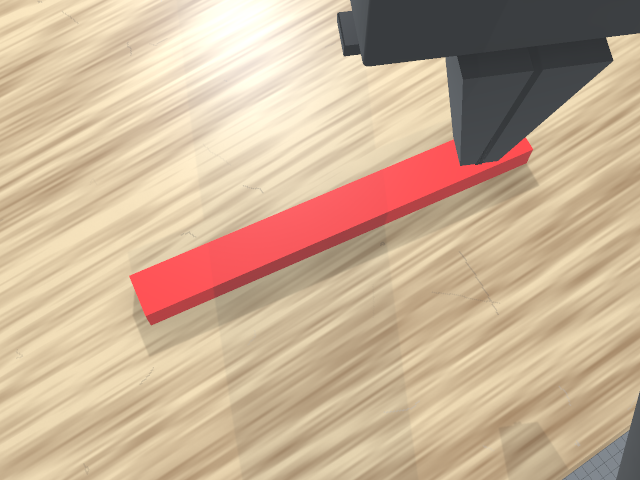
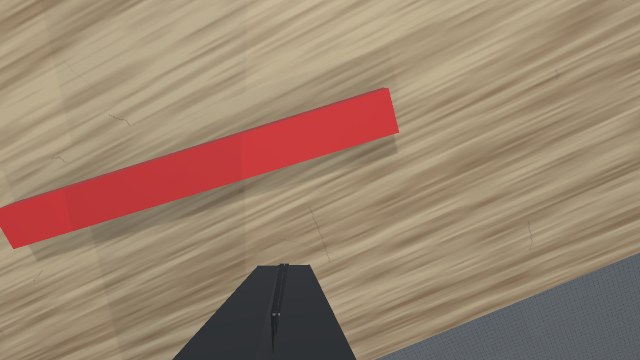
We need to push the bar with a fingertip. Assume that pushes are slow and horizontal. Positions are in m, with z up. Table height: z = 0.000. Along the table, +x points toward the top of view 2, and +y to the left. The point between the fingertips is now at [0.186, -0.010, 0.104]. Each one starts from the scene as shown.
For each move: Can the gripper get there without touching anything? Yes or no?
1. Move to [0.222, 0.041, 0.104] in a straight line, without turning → Yes
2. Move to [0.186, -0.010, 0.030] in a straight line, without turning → Yes
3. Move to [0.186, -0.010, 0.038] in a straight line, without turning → Yes
